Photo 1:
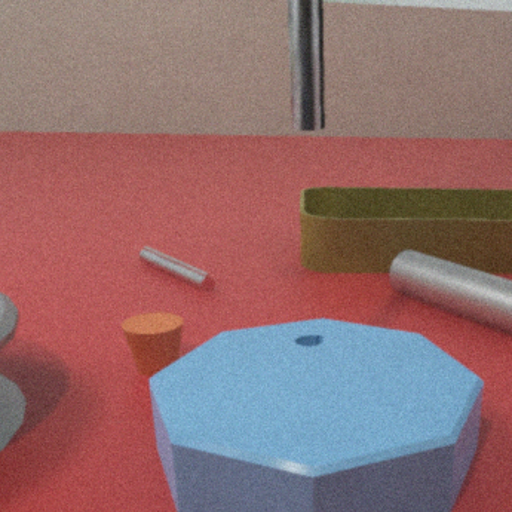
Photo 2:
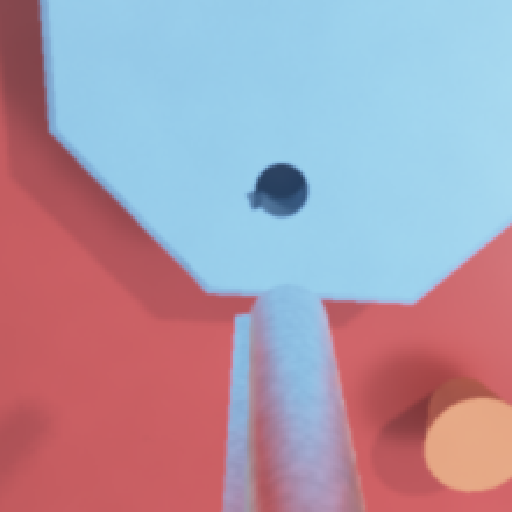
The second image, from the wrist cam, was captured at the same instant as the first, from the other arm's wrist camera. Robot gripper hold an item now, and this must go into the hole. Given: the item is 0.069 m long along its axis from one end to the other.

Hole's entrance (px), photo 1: [309, 340]
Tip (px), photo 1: [306, 129]
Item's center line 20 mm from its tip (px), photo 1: [304, 53]
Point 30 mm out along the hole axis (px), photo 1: [308, 253]
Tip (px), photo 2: [288, 322]
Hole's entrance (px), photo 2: [281, 190]
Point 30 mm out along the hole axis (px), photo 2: [282, 236]
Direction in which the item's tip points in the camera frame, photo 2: [-0.05, -0.47, 0.88]
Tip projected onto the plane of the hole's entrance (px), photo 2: [284, 186]
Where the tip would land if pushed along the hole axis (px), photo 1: [308, 341]
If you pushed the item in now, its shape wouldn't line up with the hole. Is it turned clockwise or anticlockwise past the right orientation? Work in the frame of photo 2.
It's turned clockwise past it.
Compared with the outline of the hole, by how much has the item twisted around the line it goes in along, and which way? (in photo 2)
Clockwise, 17°.
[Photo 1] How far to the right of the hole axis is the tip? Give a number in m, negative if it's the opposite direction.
-0.0002
